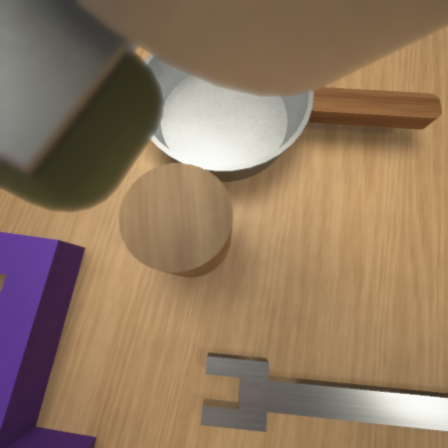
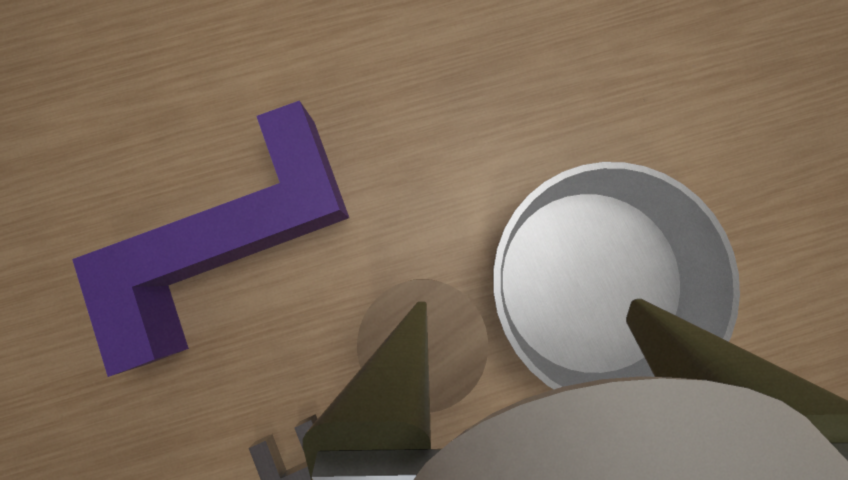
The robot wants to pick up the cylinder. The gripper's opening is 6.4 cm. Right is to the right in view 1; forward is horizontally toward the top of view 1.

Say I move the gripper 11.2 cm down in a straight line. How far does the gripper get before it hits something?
About 6.3 cm
